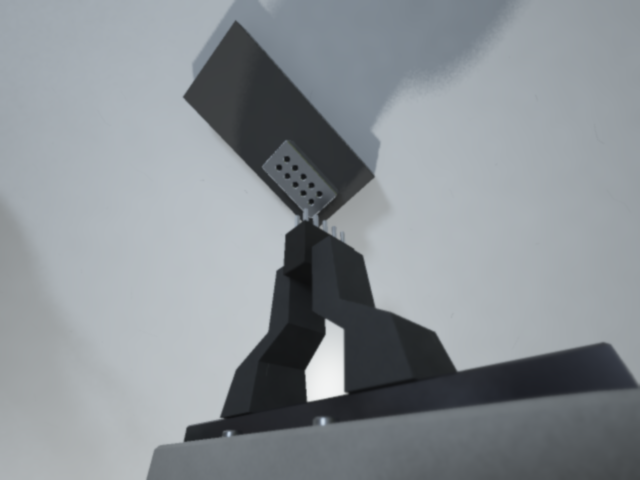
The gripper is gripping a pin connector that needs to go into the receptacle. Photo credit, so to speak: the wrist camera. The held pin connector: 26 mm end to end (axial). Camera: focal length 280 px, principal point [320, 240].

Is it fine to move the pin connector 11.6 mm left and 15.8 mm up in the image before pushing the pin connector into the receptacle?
Not yet. Tilt the pin connector's back end 9.3° left and 33.3° up in the image, pivoting on its leading end. Then make that move, and push it straight in.
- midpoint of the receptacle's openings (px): [299, 180]
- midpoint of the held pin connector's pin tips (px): [320, 225]
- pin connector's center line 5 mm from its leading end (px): [320, 234]
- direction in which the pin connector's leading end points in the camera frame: [-0.03, -0.79, 0.61]
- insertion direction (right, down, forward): [0.16, -0.32, 0.93]
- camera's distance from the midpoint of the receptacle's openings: 12.5 cm
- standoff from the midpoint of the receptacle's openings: 13.0 mm
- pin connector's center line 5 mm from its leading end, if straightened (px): [318, 228]
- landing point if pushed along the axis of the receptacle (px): [325, 217]
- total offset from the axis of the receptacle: 19.6 mm
